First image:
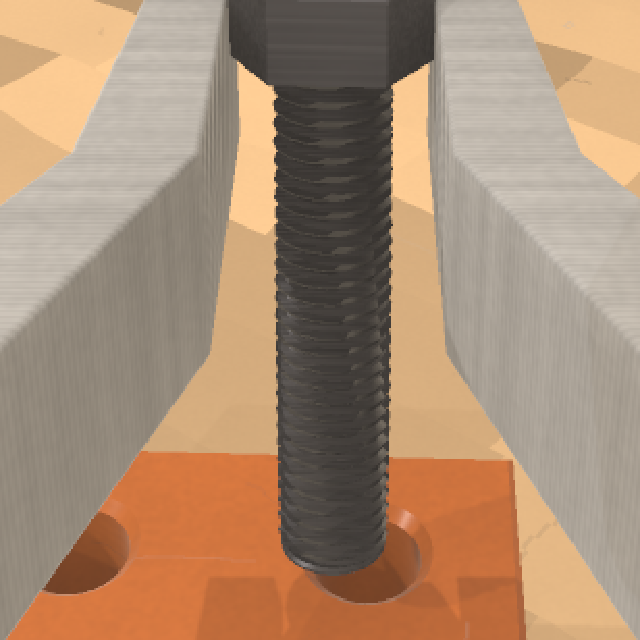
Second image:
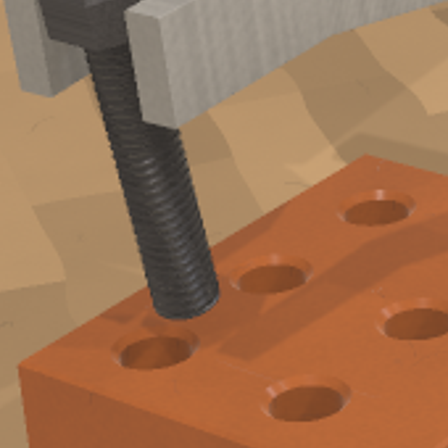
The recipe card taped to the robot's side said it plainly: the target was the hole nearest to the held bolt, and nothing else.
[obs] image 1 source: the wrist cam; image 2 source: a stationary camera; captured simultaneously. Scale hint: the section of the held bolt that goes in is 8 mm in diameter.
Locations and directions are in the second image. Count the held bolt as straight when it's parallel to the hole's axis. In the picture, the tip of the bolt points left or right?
right

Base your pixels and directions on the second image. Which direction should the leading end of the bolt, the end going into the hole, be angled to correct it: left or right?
left

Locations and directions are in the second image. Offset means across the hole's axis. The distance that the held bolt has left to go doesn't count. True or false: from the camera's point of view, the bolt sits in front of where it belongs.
False

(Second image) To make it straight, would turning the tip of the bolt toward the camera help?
Yes

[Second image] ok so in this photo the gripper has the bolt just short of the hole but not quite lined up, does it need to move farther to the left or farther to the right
farther to the left

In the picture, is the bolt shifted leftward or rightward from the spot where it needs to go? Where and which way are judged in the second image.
It's shifted rightward.
